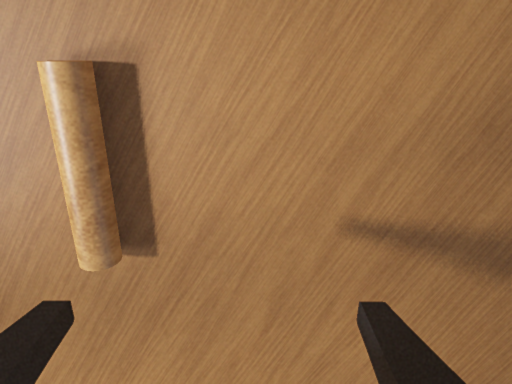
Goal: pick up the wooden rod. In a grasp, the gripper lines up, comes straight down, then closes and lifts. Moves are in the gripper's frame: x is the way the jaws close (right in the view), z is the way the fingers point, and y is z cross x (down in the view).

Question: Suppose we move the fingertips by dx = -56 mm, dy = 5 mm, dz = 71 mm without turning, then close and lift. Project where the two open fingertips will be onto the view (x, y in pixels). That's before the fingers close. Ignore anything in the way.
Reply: (26, 212) and (193, 213)

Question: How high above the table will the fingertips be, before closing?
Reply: 8 mm

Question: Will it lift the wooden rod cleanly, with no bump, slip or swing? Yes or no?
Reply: Yes

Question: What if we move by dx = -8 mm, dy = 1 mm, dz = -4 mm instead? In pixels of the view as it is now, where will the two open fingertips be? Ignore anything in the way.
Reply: (34, 323) and (329, 324)

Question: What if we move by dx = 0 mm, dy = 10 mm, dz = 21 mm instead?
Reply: (108, 291) and (337, 292)
